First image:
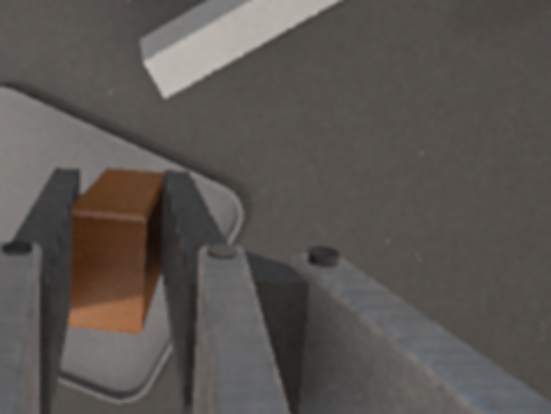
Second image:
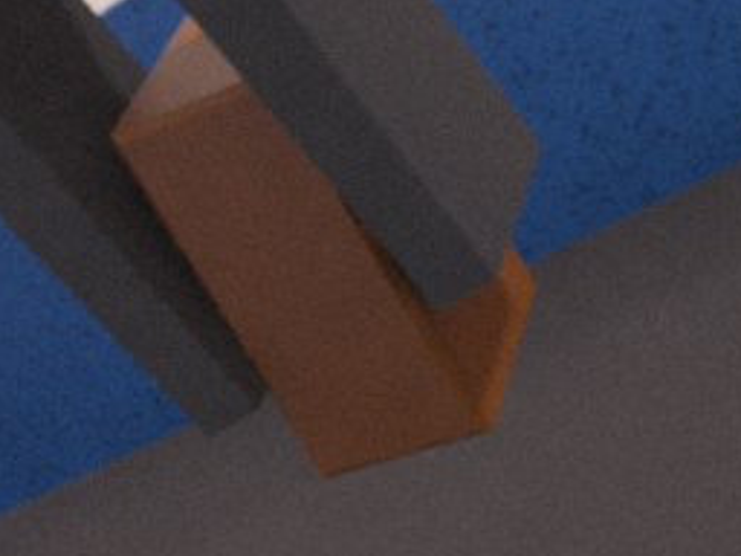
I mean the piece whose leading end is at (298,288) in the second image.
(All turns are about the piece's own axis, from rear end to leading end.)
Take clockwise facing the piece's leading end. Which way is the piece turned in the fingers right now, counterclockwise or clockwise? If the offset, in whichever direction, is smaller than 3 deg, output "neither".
Clockwise

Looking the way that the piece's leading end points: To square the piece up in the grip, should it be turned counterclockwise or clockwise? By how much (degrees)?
11 deg clockwise

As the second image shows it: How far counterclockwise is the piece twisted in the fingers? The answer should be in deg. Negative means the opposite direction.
-11
